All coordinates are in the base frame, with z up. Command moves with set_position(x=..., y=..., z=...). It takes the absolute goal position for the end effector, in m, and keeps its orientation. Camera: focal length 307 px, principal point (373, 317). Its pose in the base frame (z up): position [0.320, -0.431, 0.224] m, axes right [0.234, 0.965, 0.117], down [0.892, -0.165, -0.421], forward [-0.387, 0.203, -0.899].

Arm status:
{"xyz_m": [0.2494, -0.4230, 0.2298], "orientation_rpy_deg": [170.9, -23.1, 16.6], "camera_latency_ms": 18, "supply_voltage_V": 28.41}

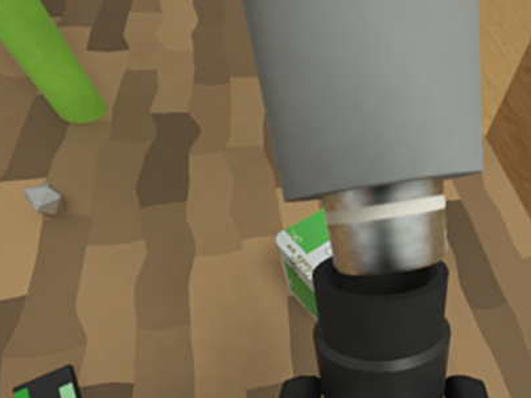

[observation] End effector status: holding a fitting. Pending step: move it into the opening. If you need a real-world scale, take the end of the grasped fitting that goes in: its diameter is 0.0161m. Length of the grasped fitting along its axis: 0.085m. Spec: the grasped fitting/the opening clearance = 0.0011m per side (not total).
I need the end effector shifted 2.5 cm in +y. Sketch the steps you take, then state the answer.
Now at [0.2494, -0.4230, 0.2298]
Move by [0.0000, 0.0250, 0.0000]
x: 0.2494 + 0.0000 = 0.2494
y: -0.4230 + 0.0250 = -0.3980
z: 0.2298 + 0.0000 = 0.2298
Answer: set_position(x=0.2494, y=-0.3980, z=0.2298)
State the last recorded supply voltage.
28.41 V
